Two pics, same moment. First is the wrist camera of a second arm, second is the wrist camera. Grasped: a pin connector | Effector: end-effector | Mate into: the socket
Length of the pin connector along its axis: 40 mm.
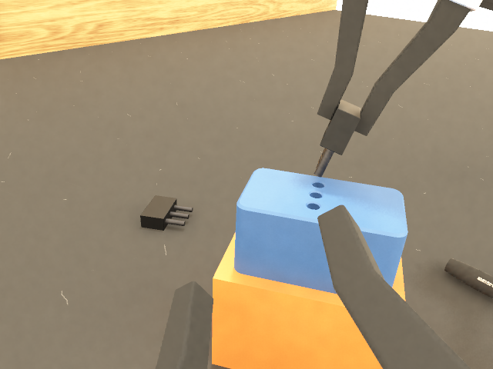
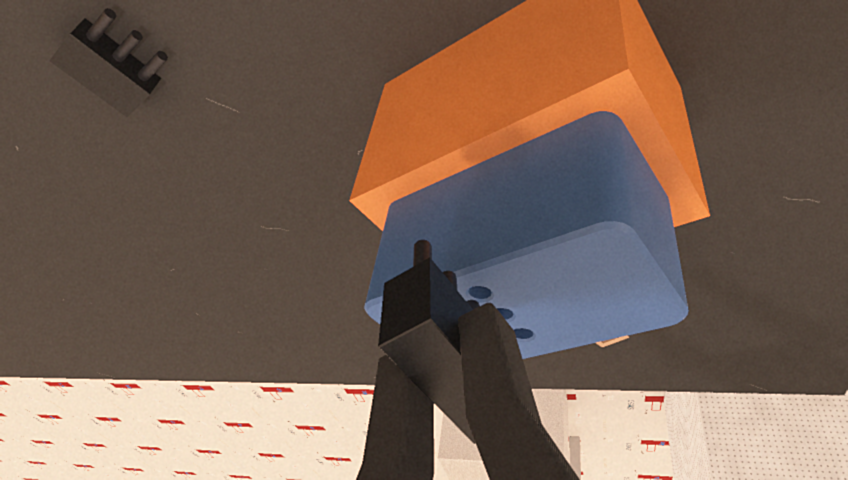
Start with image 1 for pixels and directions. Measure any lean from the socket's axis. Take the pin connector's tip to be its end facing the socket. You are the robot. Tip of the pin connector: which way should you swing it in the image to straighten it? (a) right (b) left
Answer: a
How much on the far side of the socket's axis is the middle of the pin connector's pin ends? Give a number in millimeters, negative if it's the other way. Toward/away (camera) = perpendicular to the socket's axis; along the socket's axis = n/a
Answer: +25.7
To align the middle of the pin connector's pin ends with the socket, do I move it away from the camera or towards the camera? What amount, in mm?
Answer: Towards, 25.7 mm
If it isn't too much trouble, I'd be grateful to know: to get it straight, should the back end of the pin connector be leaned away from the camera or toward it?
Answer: Toward
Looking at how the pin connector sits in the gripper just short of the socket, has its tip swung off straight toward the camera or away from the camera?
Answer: Its tip has swung 9° toward the camera.
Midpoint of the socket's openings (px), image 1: (316, 194)
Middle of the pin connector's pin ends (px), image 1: (319, 169)
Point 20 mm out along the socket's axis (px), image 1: (320, 161)
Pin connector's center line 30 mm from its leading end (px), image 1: (342, 123)
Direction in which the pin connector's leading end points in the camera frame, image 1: [-0.36, 0.85, 0.38]
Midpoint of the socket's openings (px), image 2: (501, 315)
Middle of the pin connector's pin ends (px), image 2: (447, 277)
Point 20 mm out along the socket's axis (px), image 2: (497, 376)
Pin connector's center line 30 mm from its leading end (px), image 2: (452, 355)
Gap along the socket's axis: 2.9 mm
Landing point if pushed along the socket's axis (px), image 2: (449, 269)
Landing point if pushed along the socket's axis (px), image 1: (319, 173)
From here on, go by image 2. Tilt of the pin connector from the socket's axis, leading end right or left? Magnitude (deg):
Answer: Left, 8°
